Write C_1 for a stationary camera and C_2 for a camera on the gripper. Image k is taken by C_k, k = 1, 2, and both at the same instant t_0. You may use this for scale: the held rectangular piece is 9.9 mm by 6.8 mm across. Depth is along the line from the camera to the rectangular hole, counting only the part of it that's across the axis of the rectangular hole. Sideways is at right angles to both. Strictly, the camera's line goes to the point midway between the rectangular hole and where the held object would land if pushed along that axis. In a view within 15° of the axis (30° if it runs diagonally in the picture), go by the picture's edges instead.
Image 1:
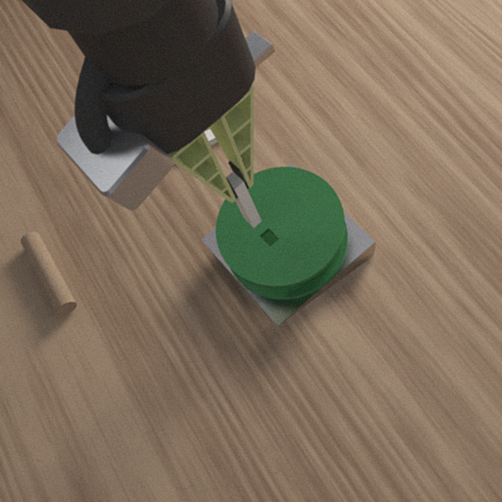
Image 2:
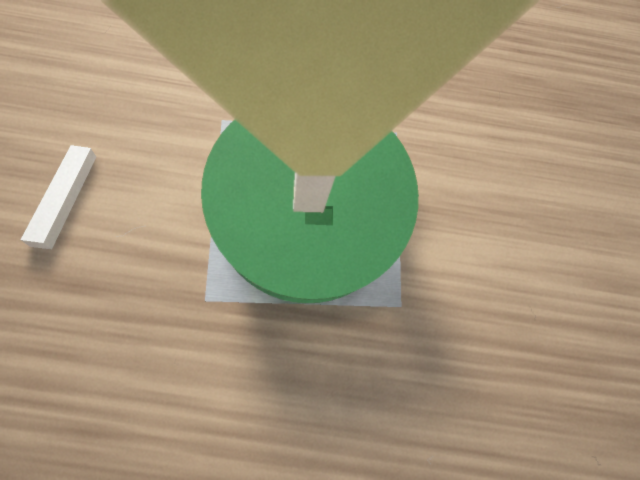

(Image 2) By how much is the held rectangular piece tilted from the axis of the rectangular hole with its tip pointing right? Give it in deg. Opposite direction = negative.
0
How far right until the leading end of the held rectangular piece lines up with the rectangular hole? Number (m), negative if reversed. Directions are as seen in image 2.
+0.005
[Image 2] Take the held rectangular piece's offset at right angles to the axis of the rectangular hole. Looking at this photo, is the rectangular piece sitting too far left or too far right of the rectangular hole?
It's sitting too far left.
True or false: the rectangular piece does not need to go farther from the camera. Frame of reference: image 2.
False
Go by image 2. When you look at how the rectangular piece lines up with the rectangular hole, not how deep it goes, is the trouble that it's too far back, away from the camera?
No
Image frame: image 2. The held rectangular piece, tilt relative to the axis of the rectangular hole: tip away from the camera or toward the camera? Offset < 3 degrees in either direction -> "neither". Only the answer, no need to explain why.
neither
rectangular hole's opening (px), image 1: (269, 237)
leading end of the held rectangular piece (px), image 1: (252, 219)
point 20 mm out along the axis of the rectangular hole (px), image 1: (263, 225)
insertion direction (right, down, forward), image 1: [0.21, 0.37, 0.90]
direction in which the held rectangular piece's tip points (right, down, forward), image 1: [0.21, 0.37, 0.90]
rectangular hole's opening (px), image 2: (319, 215)
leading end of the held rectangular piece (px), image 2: (308, 202)
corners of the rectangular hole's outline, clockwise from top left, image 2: (305, 204), (333, 206), (332, 225), (304, 224)
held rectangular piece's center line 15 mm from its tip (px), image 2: (311, 185)
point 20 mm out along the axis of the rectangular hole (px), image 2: (324, 198)
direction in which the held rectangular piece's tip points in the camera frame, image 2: [-0.09, 0.23, 0.97]
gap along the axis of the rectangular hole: 0.025 m
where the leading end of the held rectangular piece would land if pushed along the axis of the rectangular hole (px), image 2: (304, 222)
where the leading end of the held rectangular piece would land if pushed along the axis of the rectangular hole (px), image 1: (260, 234)
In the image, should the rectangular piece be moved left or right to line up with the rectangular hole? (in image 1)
Right
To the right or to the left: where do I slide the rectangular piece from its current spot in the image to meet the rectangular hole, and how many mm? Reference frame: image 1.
To the right, 5 mm
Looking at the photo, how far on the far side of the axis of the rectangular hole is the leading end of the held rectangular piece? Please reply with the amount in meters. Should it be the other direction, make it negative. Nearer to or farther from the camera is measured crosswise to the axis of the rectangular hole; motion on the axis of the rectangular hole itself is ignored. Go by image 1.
+0.005
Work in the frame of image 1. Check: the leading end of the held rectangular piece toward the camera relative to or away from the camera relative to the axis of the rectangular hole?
away
